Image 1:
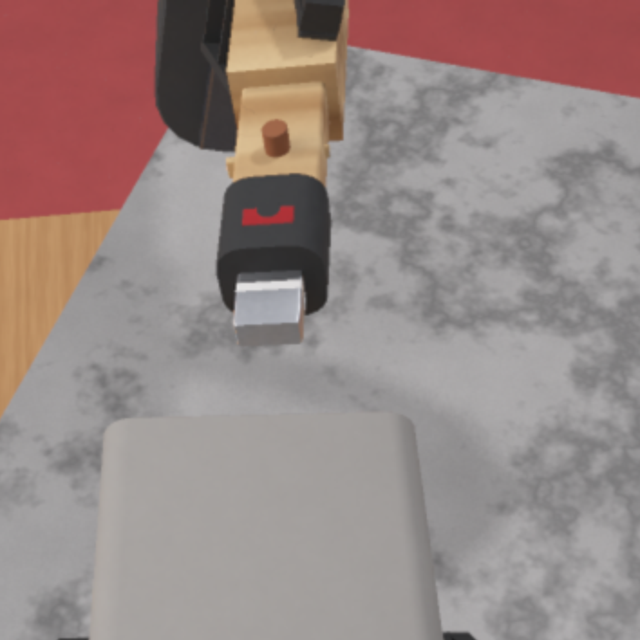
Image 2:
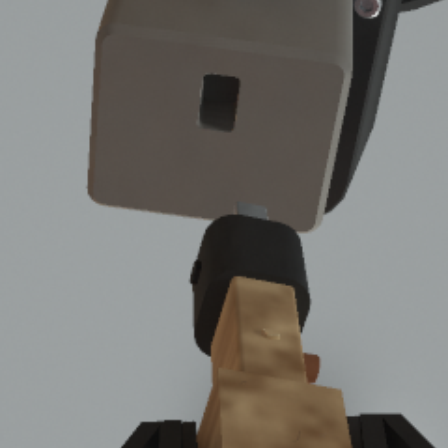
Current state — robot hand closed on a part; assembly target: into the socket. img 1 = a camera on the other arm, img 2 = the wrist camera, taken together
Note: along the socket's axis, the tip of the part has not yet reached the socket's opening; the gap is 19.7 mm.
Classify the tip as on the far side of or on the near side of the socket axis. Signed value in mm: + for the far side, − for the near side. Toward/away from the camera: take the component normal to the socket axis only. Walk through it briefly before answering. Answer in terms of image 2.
Image 2: tip at (243, 228), socket at (218, 103)
Image 1: tip at (268, 334), socket at (311, 516)
Let g be the gap along the axis, d the offset away from image 2's camera, and s the offset to the right in image 2
s ≈ 4.8 mm
In image 2 it looks 13.0 mm out along the axis: 0.51 g + 0.86 d - 0.03 s = 13.0
In image 1 it looks 18.6 mm out along the axis: 0.79 g + 0.05 d + 0.61 s = 18.6
Solving: g = 19.6 mm, d = 3.7 mm
Answer: 3.7

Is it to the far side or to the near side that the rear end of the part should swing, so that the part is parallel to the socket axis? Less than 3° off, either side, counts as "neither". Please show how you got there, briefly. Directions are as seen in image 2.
If it were straight, the part would be seen about 36° from end-on
It's seen about 32° from end-on
Its rear end leans 36 - 32 = 4° to the near side, so its tip points to the far side
Answer: far side

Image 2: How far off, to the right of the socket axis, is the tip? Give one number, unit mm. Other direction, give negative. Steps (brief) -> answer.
Tip at (243, 228), socket at (218, 103)
Gap along the axis ≈ 19.7 mm
Pushed straight in, it lands at (254, 133)
Its miss has a component of 39.1 px right
Scale that way ≈ 8.22 px/mm
Offset = 39.1 / 8.22 = 4.8 mm
Answer: 4.8

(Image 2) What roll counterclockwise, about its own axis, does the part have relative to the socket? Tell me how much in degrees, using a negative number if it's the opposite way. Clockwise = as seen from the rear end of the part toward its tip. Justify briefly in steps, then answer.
Across its tip, its midline runs from (228, 225) to (258, 231)
Matched to the socket, that would run from (227, 226) to (259, 229)
So it's rolled about 8° clockwise
Answer: -8

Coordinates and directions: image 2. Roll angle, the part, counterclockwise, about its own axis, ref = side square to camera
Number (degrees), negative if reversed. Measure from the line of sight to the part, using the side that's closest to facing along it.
-19

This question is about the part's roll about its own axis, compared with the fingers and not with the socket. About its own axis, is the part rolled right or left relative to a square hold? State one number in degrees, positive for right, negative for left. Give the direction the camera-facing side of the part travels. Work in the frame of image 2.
17

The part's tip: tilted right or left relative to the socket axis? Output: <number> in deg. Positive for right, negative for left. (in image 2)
-6

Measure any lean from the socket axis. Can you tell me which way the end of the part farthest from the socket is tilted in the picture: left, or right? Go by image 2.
Right

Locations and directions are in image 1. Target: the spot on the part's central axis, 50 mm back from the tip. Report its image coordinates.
(293, 20)

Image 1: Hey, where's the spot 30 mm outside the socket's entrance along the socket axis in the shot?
(297, 299)

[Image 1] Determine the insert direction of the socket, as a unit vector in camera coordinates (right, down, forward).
[-0.01, 0.79, -0.61]

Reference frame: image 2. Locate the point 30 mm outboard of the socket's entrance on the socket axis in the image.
(195, 253)

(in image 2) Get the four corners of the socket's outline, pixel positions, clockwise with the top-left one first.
(203, 73), (240, 78), (233, 132), (197, 127)

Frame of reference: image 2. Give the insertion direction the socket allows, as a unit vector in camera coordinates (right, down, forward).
[0.10, -0.63, 0.77]

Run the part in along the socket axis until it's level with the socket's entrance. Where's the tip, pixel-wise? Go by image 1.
(274, 485)
